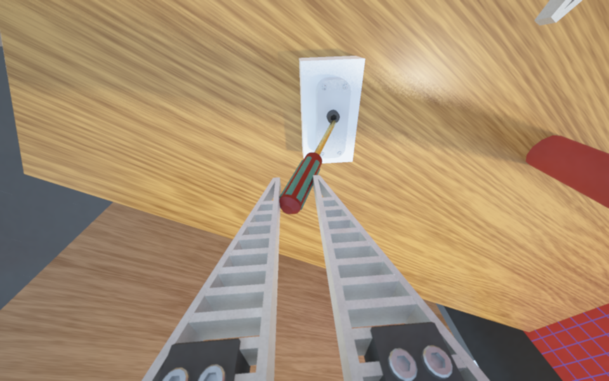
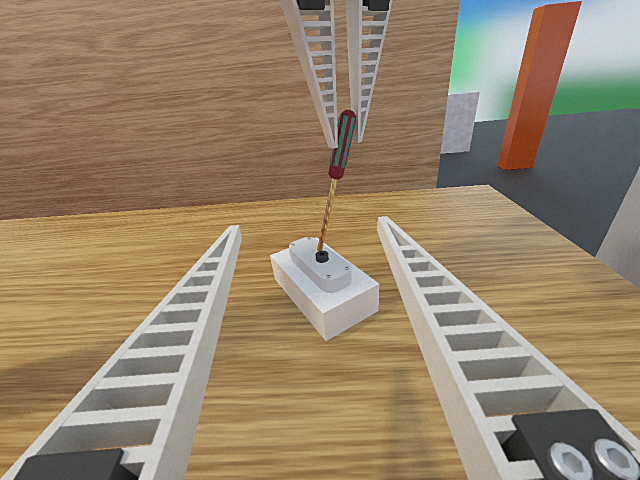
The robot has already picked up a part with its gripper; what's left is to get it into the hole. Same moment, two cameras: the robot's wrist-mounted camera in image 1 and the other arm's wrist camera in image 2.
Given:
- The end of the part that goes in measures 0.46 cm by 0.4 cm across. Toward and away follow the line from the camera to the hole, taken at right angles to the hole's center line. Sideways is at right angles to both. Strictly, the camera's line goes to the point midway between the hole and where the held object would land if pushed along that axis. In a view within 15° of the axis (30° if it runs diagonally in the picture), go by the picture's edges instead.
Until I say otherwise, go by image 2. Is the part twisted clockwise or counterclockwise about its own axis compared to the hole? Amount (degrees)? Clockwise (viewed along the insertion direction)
Can't tell exactly from this view: somewhere between 35 degrees clockwise and 8 degrees counterclockwise. A closer look or another angle would help.
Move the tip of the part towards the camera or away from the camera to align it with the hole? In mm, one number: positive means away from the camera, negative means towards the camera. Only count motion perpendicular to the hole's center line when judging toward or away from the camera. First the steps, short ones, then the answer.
Image 2: tip at [319, 250], hole at [321, 253]
Image 1: tip at [333, 122], hole at [333, 117]
Let g be the gap along the axis, d the offset away from image 2's camera, and s the offset to the right in image 2
s ≈ -1.6 mm
In image 2 it looks 2.9 mm out along the axis: 0.84 g + 0.55 d = 2.9
In image 1 it looks -1.7 mm across the axis (right is positive): -0.87 d - 0.5 s = -1.7
Solving: g = 1.6 mm, d = 2.9 mm
Answer: -2.9
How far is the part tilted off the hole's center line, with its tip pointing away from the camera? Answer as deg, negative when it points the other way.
-15
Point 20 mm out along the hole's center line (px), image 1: [338, 125]
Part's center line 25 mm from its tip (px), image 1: [327, 134]
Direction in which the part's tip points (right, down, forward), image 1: [0.31, -0.63, 0.71]
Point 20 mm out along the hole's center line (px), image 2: [319, 233]
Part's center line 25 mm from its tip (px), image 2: [325, 222]
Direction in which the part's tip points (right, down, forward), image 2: [-0.20, 0.94, 0.26]
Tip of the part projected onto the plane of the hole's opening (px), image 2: [319, 252]
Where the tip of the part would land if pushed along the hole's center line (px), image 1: [333, 121]
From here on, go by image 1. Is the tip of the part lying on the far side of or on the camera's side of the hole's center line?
Far side
